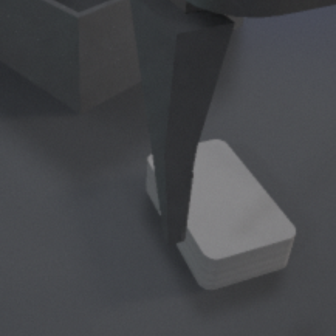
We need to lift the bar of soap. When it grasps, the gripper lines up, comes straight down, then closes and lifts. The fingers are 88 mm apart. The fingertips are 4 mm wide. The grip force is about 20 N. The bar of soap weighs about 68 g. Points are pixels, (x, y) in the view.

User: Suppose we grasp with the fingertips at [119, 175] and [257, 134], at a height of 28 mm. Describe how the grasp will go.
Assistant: The fingers miss it, and close on air.
